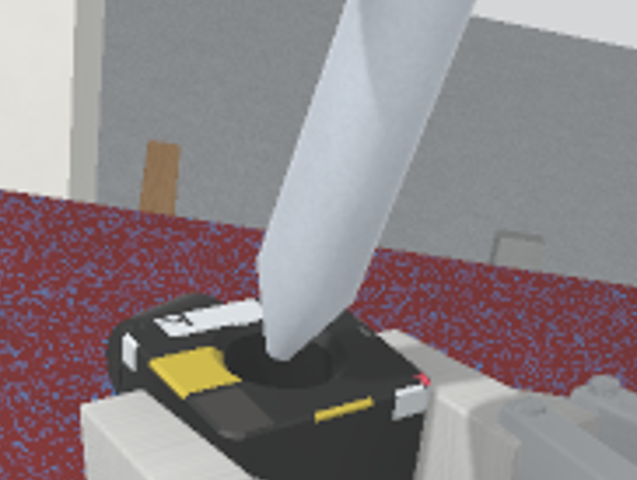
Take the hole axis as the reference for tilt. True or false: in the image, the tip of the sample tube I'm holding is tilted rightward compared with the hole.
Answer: False
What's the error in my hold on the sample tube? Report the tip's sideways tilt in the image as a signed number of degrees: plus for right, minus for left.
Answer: -14°
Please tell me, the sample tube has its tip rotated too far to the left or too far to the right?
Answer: Too far to the left.
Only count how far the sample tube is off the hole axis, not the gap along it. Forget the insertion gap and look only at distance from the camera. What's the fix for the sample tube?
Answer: Move it away from the camera.
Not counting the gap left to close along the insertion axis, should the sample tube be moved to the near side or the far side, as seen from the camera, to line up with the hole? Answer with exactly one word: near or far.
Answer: far
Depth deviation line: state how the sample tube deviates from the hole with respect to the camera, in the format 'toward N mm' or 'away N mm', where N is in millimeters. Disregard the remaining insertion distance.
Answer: toward 4.0 mm
